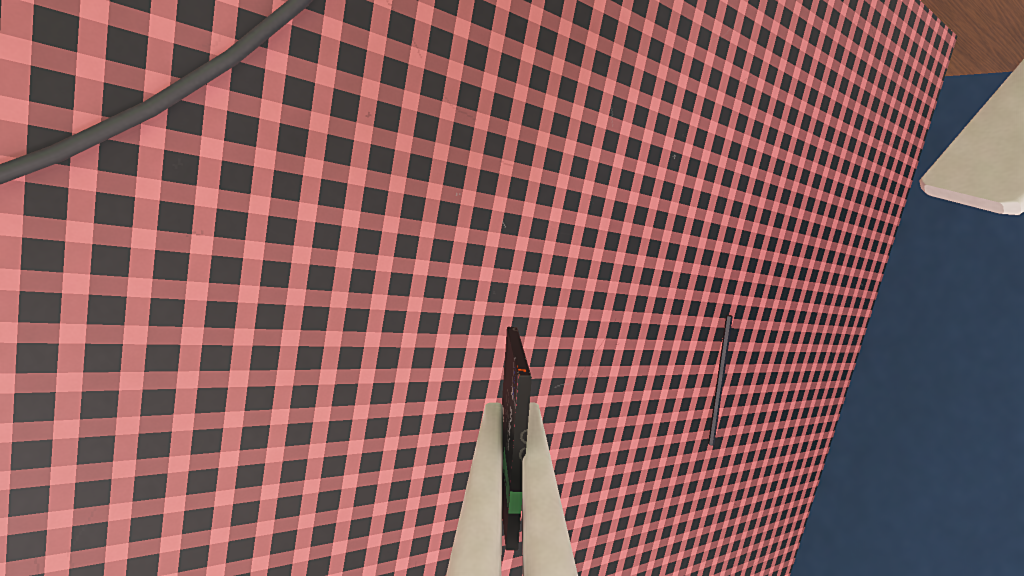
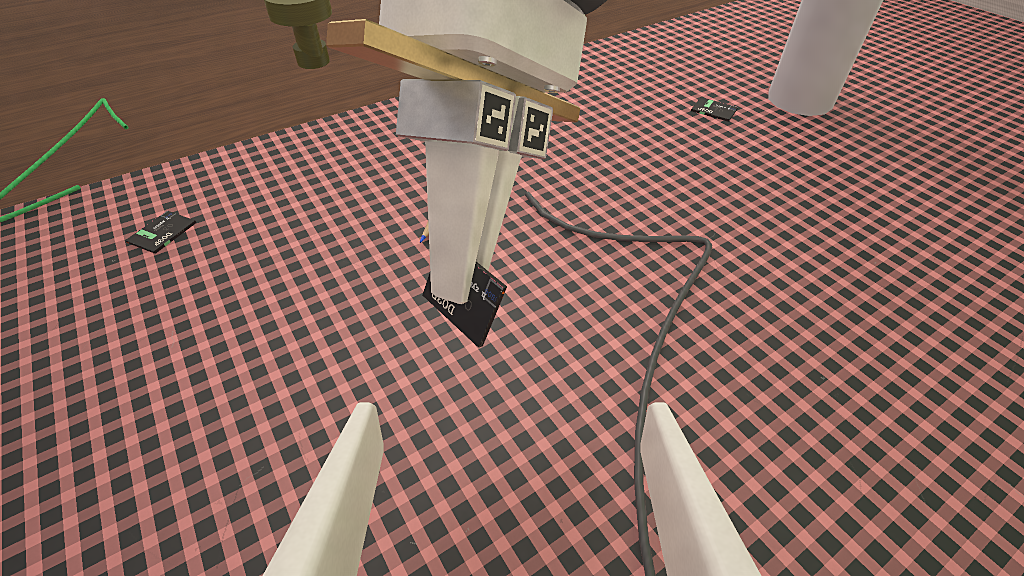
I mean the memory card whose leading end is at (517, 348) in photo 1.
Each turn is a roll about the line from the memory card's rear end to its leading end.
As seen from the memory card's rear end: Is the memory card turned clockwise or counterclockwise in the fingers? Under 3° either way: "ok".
clockwise

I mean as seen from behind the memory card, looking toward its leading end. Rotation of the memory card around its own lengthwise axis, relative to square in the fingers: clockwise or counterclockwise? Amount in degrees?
clockwise, 5°

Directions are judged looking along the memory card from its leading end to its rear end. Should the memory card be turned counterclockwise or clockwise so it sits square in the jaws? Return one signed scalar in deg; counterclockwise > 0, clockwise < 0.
-5
